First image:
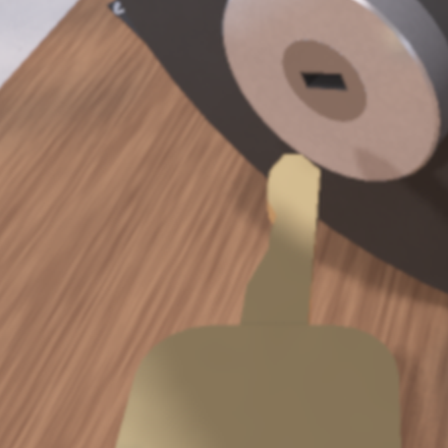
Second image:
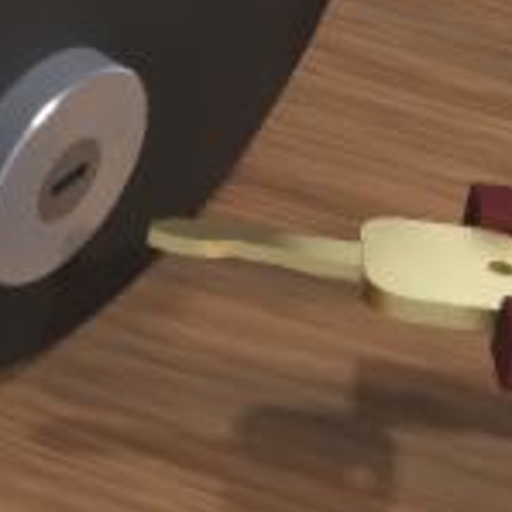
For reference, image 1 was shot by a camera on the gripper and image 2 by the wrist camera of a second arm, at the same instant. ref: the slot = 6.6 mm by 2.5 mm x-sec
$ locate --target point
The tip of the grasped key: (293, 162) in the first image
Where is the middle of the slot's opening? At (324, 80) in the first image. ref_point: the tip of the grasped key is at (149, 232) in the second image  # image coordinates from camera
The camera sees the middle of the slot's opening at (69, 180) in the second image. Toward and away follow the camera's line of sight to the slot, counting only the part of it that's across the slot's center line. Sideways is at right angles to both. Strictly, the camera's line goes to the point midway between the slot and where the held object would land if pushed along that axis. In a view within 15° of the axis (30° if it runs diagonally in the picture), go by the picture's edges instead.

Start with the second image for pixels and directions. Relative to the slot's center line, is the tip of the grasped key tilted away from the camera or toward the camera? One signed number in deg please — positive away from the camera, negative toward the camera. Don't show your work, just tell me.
-22
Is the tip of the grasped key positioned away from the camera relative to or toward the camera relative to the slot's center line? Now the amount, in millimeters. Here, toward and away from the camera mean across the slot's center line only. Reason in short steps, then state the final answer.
The second image: tip at (149, 232), slot at (69, 180)
The first image: tip at (293, 162), slot at (324, 80)
Let g be the gap along the axis, d the offset away from the second image's camera, and s the offset downward in the second image
s ≈ 0.1 mm
In the second image it looks 11.9 mm out along the axis: 0.9 g + 0.44 d = 11.9
In the first image it looks 3.6 mm across the axis (right is positive): 1.0 d + 0.05 s = 3.6
Solving: g = 11.5 mm, d = 3.6 mm
Final answer: away, 3.6 mm
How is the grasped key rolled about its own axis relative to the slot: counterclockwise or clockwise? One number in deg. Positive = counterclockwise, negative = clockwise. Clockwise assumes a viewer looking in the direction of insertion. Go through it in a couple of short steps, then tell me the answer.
Across its tip, its midline runs from (148, 240) to (150, 224)
Matched to the slot, that would run from (148, 238) to (150, 226)
So it's rolled about 19° clockwise
Final answer: -19
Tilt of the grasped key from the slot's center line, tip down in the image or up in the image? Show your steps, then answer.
Tip at (149, 232)
30 mm back along its center line: (388, 265)
If it were straight, that would be at (347, 359)
The difference has a component of 103.5 px up in the image
At about 8.3 px/mm, that's 103.5 / 8.3 = 12.5 mm
Its back end leans asin(12.5 / 30) = 25° that way, so its tip points down in the image
Final answer: down
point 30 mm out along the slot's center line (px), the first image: (164, 258)
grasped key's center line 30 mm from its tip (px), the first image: (269, 369)
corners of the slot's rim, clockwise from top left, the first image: (300, 71), (341, 73), (348, 90), (307, 88)
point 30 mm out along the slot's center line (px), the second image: (262, 304)
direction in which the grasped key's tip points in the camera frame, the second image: [-0.99, -0.14, 0.07]
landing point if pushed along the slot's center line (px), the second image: (79, 187)
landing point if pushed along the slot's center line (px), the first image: (346, 100)
